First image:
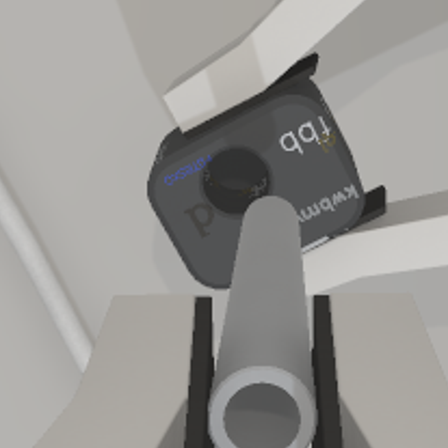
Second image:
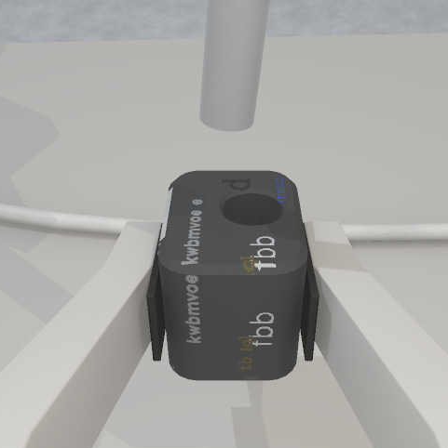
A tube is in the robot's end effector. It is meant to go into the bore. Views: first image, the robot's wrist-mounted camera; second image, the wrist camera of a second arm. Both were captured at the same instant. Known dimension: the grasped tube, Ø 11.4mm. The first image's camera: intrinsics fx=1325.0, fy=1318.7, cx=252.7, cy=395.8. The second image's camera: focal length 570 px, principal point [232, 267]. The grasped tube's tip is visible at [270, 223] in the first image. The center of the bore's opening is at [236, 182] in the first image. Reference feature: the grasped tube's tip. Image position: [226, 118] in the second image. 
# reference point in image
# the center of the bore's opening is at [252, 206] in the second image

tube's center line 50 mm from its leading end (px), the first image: [268, 267]
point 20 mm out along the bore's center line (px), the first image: [234, 204]
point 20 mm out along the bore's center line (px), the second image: [254, 129]
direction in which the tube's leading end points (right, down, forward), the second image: [-0.10, 0.75, 0.65]
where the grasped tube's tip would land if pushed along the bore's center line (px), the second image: [227, 218]
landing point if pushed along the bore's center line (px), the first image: [269, 195]
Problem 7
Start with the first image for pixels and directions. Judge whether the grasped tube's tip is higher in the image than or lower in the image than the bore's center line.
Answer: lower
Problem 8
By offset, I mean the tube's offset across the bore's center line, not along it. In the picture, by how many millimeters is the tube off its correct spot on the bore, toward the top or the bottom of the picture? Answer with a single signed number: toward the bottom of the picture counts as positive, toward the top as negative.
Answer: +3 mm
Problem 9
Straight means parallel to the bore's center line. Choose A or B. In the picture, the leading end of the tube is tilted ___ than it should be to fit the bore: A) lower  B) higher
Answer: A
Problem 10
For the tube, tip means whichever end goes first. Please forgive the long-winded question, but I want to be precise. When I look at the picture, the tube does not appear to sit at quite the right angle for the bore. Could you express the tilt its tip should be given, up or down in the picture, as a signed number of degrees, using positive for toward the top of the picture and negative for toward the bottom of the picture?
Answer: +6°
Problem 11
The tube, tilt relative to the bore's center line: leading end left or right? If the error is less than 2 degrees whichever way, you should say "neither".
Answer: neither
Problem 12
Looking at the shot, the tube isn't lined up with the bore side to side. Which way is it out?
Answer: Right
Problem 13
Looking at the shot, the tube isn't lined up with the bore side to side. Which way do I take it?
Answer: Left
